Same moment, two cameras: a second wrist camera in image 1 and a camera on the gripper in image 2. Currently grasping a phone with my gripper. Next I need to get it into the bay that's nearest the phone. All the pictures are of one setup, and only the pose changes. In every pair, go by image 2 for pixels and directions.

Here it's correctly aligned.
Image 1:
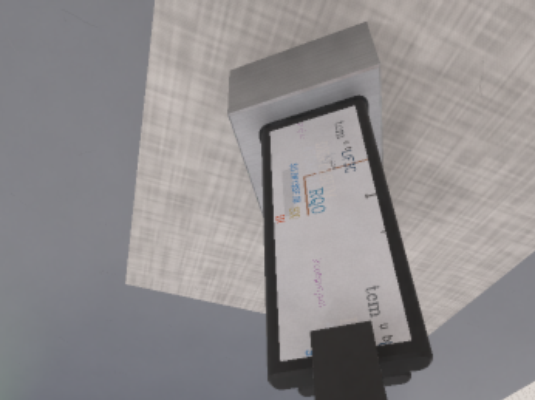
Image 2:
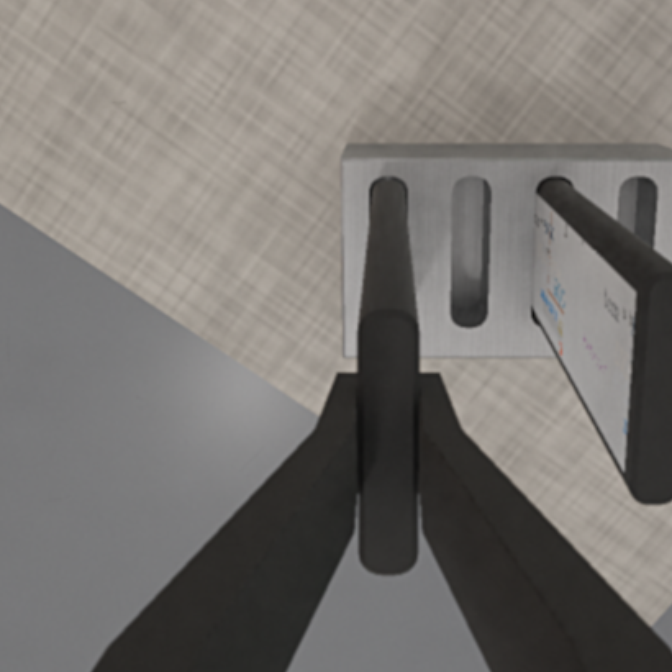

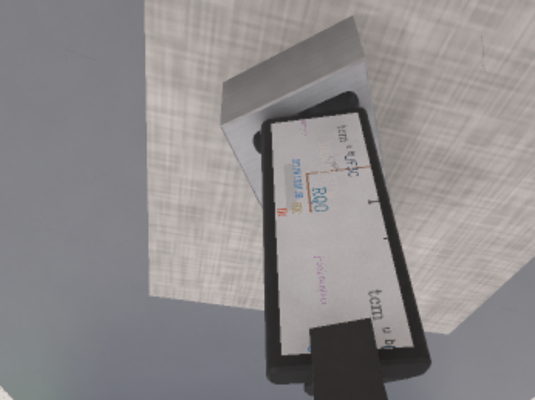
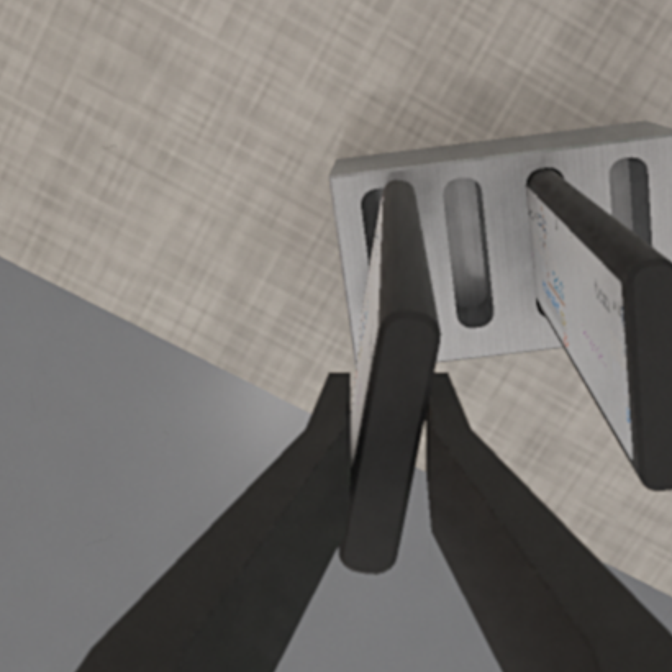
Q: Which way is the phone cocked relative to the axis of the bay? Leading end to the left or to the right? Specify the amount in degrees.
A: 0°

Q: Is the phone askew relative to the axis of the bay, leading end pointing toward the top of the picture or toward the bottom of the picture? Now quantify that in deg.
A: 0°

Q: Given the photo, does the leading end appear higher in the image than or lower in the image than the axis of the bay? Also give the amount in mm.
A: higher, 4.1 mm

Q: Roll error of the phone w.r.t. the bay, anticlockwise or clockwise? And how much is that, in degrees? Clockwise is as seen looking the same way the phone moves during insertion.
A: clockwise, 17°
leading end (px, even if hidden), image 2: (388, 252)
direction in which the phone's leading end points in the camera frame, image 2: [0.00, -0.22, 0.98]

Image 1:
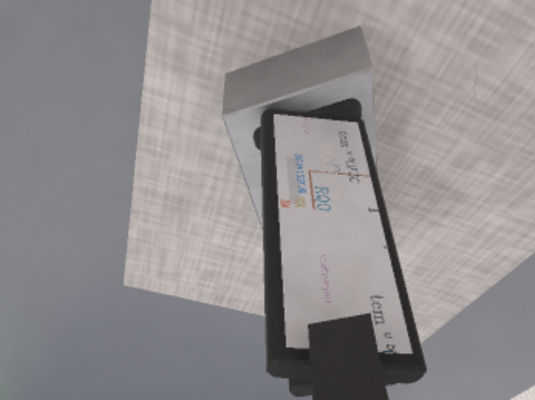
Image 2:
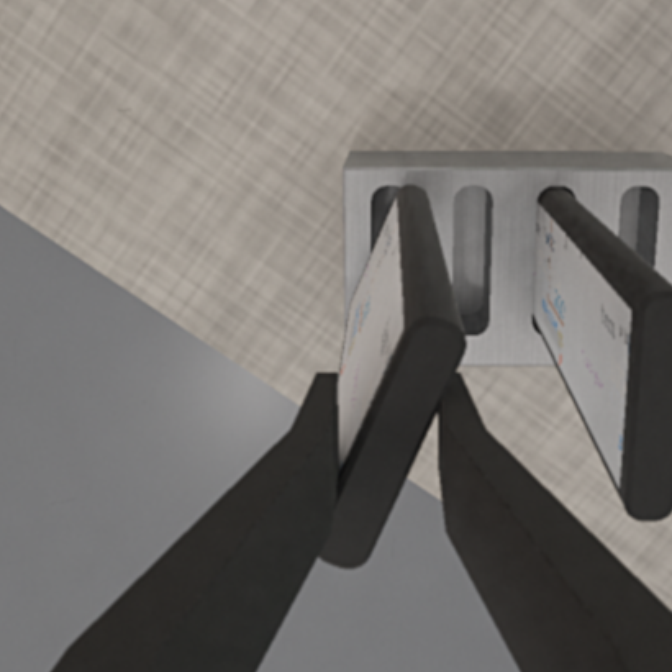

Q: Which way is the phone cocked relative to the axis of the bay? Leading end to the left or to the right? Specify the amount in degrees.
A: left, 1°

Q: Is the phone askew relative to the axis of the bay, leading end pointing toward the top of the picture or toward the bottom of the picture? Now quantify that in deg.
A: 0°

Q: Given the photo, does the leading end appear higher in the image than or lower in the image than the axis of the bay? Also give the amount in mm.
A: higher, 3.0 mm

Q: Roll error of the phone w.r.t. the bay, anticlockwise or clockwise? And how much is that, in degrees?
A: clockwise, 23°
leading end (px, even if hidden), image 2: (388, 253)
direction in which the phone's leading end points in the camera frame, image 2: [0.00, -0.21, 0.98]
